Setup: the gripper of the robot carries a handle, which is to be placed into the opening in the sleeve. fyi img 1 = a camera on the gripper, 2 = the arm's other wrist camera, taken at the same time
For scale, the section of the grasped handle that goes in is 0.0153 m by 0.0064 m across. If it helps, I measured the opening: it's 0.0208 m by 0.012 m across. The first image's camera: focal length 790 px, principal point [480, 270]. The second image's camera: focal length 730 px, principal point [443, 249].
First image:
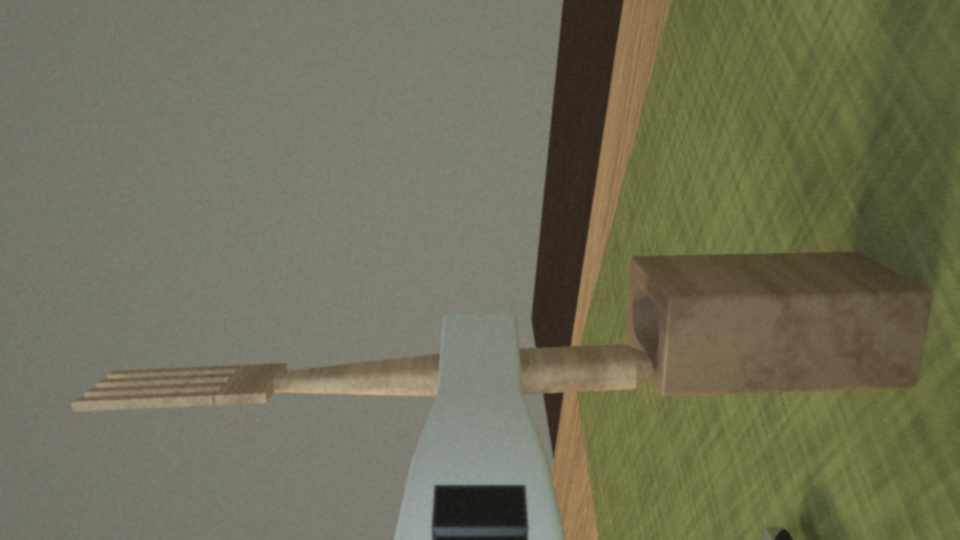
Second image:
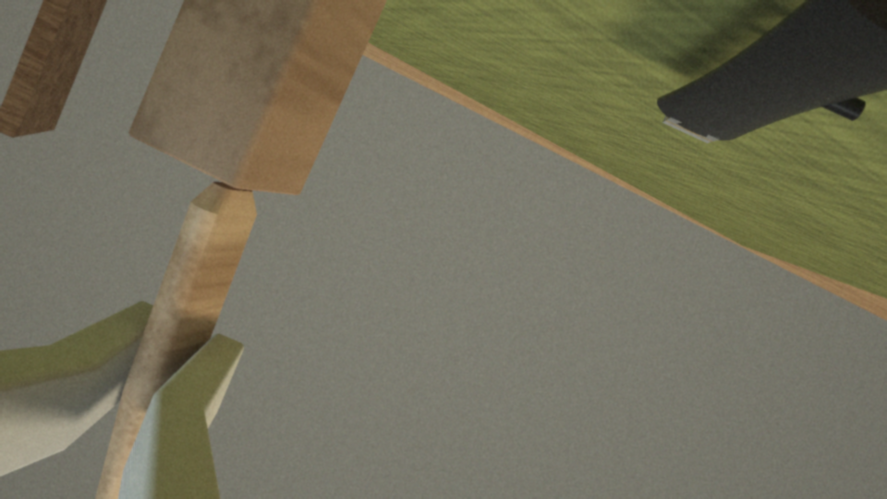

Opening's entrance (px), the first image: [644, 321]
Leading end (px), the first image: [647, 365]
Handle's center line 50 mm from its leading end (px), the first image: [407, 375]
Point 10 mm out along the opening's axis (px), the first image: [598, 323]
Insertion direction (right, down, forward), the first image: [1.00, -0.02, 0.07]
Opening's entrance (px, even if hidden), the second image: [221, 168]
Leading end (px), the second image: [233, 186]
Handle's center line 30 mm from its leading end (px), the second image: [175, 344]
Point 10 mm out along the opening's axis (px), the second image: [200, 218]
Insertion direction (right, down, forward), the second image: [0.43, -0.90, -0.10]
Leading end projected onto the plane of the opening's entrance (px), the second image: [235, 181]
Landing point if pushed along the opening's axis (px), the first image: [652, 364]
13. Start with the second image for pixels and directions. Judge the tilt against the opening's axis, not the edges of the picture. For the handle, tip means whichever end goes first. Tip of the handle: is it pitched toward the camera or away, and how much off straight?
Toward, 2°
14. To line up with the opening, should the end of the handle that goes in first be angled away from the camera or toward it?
away
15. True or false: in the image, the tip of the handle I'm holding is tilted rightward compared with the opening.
False
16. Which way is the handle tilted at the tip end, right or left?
Left
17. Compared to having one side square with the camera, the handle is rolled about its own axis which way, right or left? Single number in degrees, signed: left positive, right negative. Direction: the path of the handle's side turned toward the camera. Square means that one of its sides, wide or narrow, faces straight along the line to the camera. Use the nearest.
30
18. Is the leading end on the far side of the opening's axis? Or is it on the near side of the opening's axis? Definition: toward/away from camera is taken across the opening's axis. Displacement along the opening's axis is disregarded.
Near side
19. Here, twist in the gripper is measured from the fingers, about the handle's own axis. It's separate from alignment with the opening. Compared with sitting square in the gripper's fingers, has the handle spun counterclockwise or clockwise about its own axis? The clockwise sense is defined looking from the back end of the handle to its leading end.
Counterclockwise
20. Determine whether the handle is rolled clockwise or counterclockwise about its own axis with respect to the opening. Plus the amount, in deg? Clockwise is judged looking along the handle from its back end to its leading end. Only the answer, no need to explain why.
Counterclockwise, 6 deg
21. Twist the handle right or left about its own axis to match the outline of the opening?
Right
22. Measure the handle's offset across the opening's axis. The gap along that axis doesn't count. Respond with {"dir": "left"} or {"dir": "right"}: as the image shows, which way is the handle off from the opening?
{"dir": "right"}
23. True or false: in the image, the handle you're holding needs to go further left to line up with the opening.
True
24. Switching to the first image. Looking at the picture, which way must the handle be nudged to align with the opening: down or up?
Up
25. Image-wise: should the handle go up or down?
Up
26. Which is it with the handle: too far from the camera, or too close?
Too close to the camera, 4.2 mm.
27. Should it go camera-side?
No.
